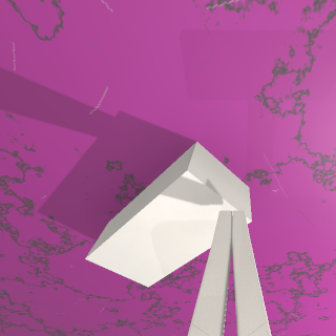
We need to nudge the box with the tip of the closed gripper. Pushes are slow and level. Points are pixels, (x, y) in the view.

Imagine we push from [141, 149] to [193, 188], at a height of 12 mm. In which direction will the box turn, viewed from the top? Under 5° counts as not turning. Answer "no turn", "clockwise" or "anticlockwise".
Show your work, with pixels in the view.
In the view, it goes mostly right.
The center of mass is at [170, 221]. Projected to the push's height, it's at [172, 216].
The push's line passes above the center of mass.
Pushing right, above the center of mass, turns it clockwise.
Answer: clockwise
